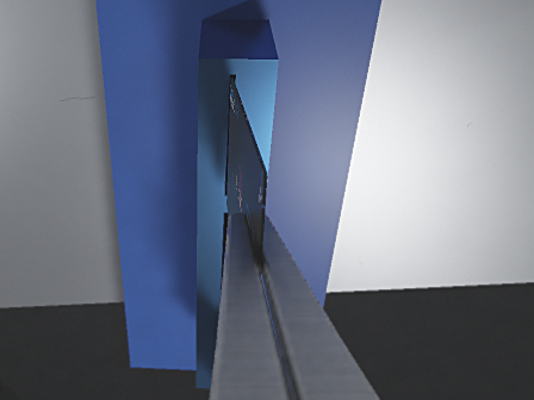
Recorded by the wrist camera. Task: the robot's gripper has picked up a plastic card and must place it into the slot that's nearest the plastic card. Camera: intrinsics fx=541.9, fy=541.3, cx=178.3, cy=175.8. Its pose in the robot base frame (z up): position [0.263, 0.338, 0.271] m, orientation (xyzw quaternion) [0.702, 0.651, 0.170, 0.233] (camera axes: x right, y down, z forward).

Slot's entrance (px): [229, 139]
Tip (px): [229, 144]
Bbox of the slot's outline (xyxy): [225, 76, 234, 194]
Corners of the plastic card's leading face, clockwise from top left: [230, 81], [233, 81], [228, 201], [226, 201]
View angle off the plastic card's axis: 22 deg
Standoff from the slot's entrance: 4.0 mm
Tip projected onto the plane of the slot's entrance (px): [229, 139]
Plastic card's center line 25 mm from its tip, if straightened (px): [230, 179]
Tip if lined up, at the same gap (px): [229, 144]
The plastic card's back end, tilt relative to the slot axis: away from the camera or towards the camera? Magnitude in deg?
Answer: 8 deg towards
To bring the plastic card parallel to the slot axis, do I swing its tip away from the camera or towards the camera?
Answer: Towards
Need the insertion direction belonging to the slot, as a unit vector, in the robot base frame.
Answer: [0.00, 0.00, -1.00]
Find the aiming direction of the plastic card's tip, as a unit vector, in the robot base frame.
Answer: [0.14, -0.08, -0.99]
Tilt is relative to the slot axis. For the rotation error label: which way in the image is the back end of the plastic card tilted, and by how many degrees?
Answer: Right, 4°
